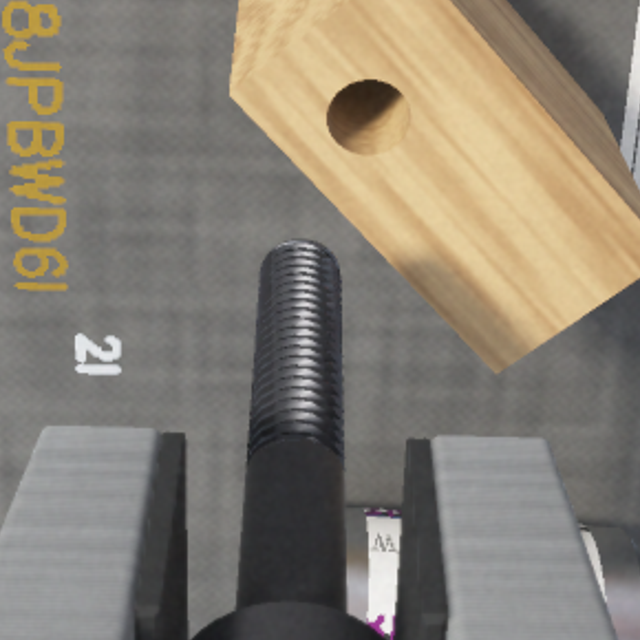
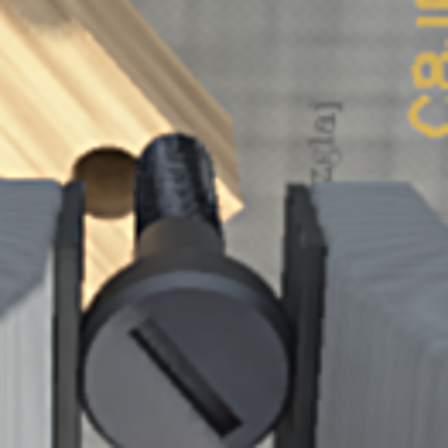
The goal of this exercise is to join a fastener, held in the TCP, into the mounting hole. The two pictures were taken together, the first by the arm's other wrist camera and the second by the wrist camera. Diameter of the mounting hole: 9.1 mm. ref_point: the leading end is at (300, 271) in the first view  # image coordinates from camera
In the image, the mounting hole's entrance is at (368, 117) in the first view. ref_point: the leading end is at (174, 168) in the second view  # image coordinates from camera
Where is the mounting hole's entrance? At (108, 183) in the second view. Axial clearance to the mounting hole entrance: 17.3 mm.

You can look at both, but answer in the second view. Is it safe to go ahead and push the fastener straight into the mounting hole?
No. Shift the fastener 6.8 mm left and 8.2 mm away from the camera. Then slide it straight in.
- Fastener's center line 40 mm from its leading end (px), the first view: (291, 623)
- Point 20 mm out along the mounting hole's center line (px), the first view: (380, 217)
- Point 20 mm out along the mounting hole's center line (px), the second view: (99, 248)
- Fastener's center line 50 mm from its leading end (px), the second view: (186, 375)
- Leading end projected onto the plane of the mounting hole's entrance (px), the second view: (174, 119)
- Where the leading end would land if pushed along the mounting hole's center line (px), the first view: (300, 180)
